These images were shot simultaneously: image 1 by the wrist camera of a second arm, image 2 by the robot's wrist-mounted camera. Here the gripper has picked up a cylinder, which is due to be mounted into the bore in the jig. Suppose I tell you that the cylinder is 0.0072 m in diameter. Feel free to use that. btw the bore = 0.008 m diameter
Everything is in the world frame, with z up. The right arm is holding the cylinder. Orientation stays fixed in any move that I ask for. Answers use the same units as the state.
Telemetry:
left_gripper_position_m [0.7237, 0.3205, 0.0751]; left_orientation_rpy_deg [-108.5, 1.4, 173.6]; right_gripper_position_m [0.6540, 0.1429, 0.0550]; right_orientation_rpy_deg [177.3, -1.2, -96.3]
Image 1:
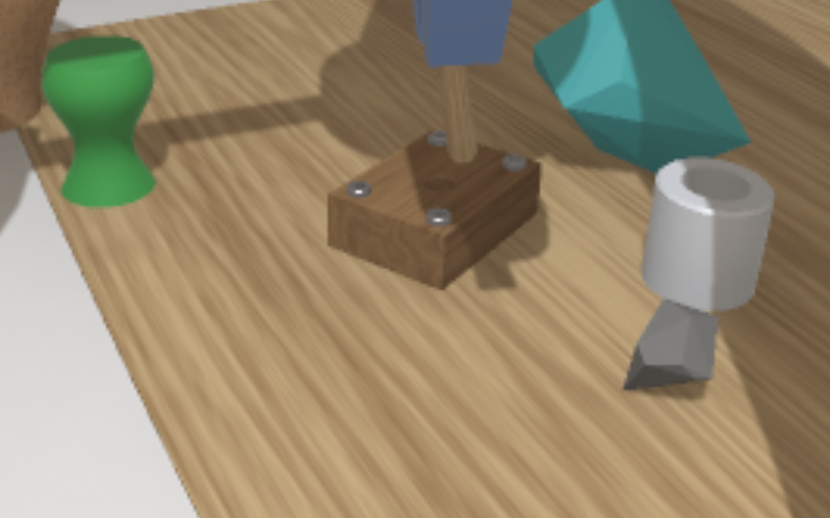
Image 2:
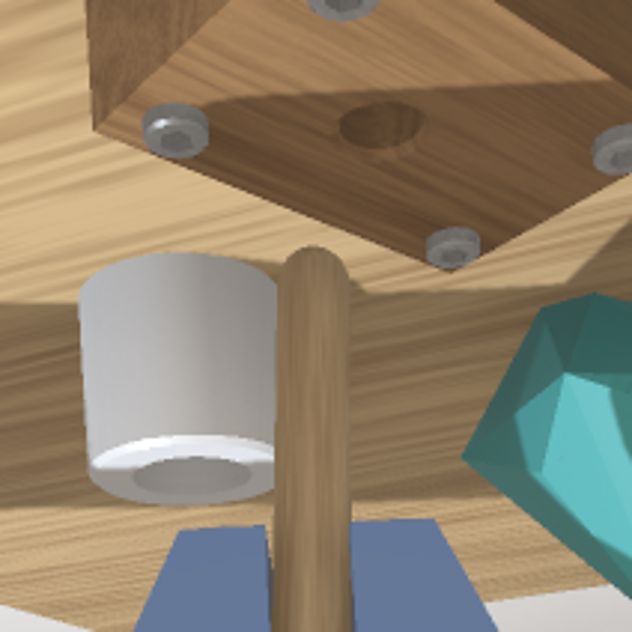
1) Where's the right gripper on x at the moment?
0.6540
